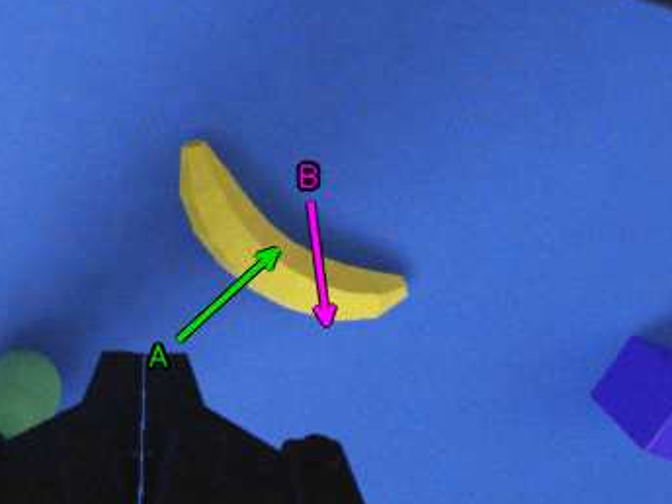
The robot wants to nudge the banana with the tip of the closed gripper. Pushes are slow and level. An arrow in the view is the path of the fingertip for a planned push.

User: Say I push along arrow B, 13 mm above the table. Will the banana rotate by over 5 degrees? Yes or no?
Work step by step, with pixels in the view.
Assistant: The push goes from [310, 203] to [326, 323].
In the view, it goes mostly down.
The center of mass is at [278, 255].
The push's line passes right of the center of mass.
Pushing down, right of the center of mass, turns it clockwise.
Answer: Yes
